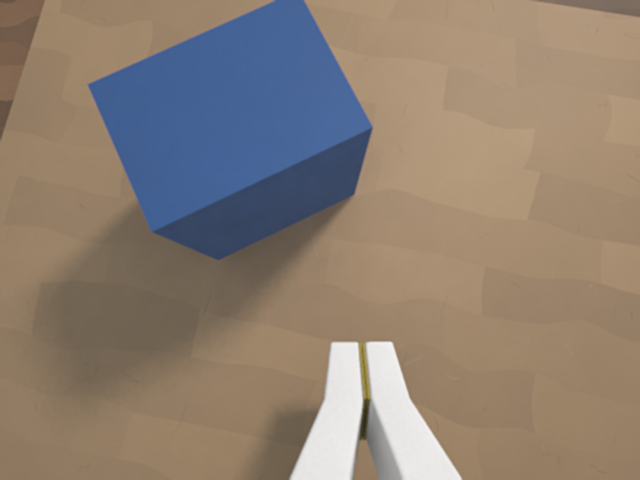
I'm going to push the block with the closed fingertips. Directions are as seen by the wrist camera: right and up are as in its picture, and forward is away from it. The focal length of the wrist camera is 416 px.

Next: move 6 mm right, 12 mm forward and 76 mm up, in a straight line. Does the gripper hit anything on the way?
Yes.
